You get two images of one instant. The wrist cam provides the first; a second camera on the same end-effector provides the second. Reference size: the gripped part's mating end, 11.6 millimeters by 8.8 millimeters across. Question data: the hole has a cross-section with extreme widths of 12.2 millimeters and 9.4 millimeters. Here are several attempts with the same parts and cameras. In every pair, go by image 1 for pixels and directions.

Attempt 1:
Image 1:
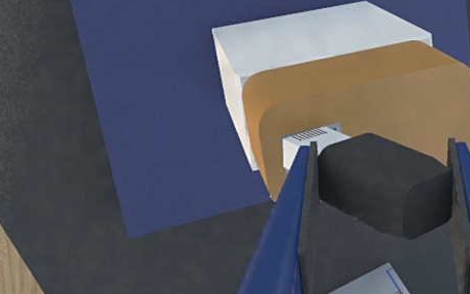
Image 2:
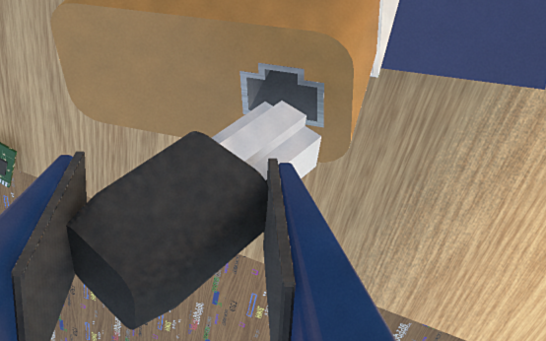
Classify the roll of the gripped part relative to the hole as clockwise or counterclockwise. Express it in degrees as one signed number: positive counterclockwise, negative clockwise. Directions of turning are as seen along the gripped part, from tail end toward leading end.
-7

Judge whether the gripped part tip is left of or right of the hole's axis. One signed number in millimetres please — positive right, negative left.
-3.1

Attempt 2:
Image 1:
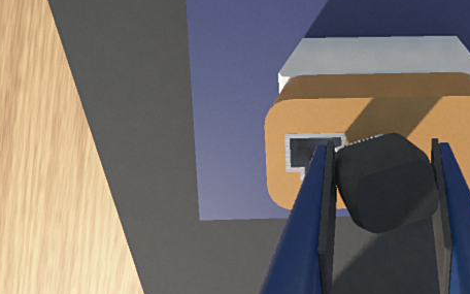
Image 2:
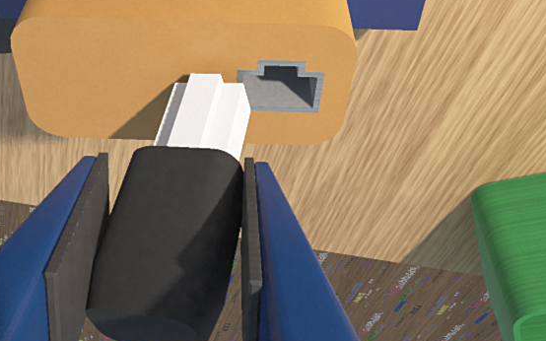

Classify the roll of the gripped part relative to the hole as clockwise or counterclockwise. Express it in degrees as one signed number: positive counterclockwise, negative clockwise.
13

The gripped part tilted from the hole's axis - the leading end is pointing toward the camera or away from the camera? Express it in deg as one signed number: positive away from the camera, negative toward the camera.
9

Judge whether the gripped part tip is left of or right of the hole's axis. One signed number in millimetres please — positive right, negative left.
10.8

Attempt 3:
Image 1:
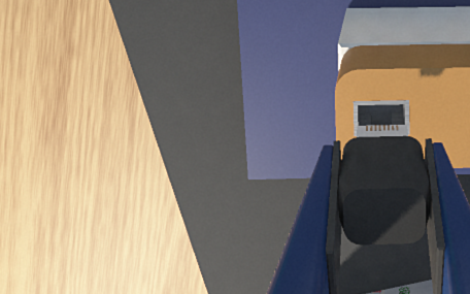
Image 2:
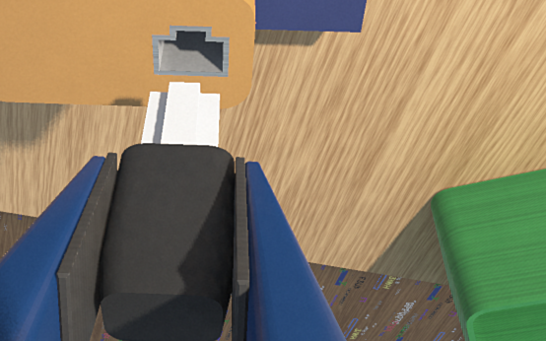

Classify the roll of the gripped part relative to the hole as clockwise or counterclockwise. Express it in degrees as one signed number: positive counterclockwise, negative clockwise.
0

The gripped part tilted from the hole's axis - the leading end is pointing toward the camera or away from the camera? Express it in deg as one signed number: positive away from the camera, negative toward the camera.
0

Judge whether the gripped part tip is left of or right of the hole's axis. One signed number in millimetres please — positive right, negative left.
0.0

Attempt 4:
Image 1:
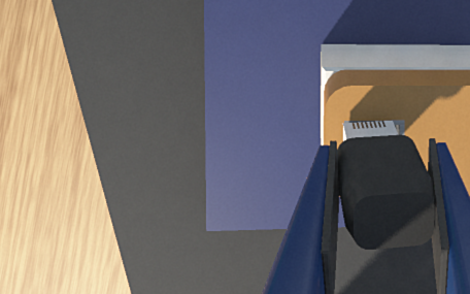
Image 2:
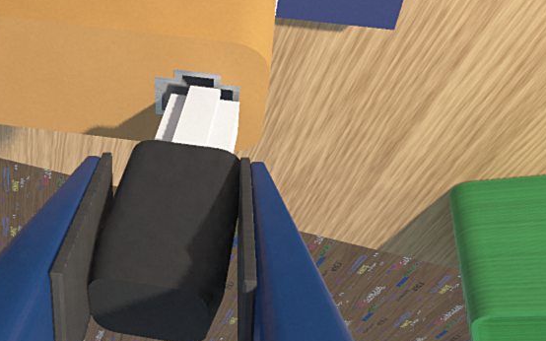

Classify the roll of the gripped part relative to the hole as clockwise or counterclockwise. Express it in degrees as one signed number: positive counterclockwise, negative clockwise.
2

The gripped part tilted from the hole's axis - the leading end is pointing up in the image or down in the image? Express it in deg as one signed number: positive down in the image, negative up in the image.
-10

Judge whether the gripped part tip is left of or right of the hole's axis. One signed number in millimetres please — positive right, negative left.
-1.6
